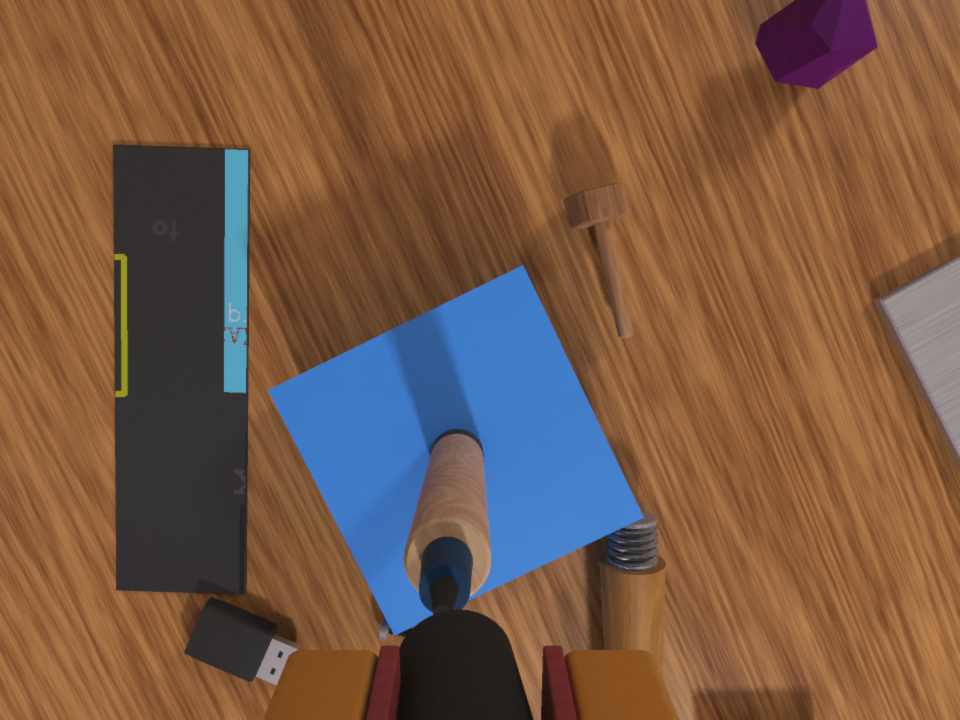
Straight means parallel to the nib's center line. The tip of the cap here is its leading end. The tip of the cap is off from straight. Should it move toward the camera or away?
away
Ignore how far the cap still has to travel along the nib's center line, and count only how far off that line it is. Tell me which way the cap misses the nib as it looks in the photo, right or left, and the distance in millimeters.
Right, 2 millimeters
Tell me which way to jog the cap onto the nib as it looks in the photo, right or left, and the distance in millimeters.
Left, 2 millimeters
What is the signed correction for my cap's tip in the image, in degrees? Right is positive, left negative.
8°
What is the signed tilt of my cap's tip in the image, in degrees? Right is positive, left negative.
-8°
